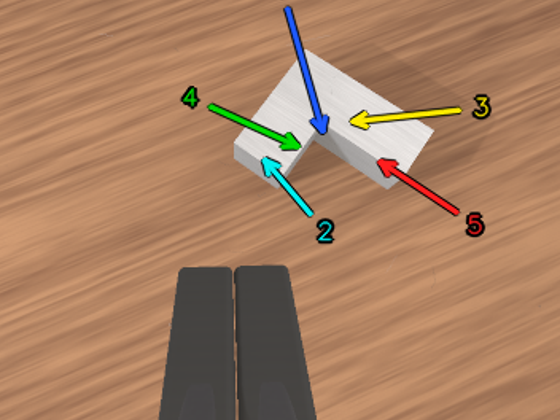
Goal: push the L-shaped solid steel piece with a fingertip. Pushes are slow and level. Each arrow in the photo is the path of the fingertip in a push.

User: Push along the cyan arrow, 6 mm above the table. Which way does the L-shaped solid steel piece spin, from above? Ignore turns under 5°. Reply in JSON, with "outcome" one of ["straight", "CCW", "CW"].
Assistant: {"outcome": "CW"}
